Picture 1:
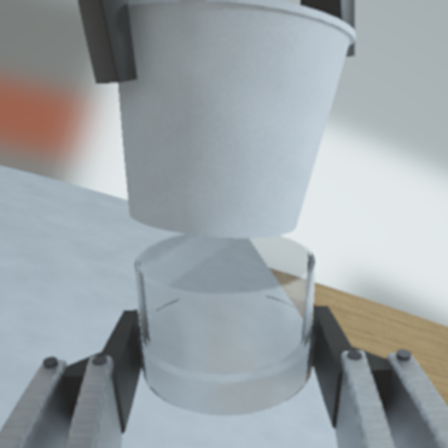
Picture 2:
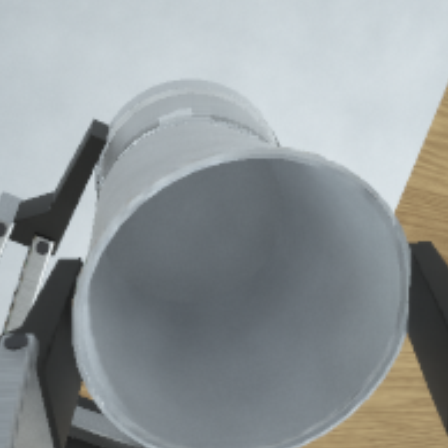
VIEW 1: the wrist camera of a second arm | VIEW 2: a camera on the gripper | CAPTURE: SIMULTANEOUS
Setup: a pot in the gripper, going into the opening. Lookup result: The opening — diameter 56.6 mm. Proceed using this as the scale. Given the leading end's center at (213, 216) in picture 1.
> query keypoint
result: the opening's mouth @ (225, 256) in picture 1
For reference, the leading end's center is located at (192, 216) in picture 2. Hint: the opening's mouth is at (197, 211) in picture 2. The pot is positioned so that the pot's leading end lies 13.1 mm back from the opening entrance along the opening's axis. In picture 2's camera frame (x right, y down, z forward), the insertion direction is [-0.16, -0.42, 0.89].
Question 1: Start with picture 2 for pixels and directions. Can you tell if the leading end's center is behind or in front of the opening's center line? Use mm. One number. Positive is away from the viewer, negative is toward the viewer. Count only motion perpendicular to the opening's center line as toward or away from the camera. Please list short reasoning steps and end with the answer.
Picture 2: leading end at (192, 216), opening at (197, 211)
Picture 1: leading end at (213, 216), opening at (225, 256)
Let g be the gap along the axis, d the offset away from picture 2's camera, and s the offset to the right in picture 2
s ≈ -1.5 mm
In picture 2 it looks 1.2 mm out along the axis: 0.37 g + 0.93 d + 0.01 s = 1.2
In picture 1 it looks 13.1 mm out along the axis: 0.93 g - 0.29 d + 0.21 s = 13.1
Solving: g = 13.2 mm, d = -3.9 mm
=> -3.9
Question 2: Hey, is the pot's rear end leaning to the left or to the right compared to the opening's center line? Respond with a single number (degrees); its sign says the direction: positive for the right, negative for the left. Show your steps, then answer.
Leading end at (192, 216)
50 mm back along its center line: (237, 295)
If it were straight, that would be at (207, 302)
The difference has a component of 30.4 px to the right
At about 4.56 px/mm, that's 30.4 / 4.56 = 6.7 mm
Its rear end leans asin(6.7 / 50) = 8° that way, so its leading end points to the left
=> 8
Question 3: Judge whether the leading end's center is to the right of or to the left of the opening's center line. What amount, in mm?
1.5 mm left
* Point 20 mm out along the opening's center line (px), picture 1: (224, 197)
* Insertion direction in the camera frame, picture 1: [0.00, 0.87, 0.49]
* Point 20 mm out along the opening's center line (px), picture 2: (202, 238)
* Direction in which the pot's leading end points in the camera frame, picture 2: [-0.29, -0.40, 0.87]
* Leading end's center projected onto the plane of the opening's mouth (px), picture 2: (189, 200)
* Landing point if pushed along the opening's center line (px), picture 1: (214, 254)
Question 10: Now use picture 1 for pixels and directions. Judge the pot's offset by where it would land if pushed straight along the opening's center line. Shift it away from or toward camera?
Toward
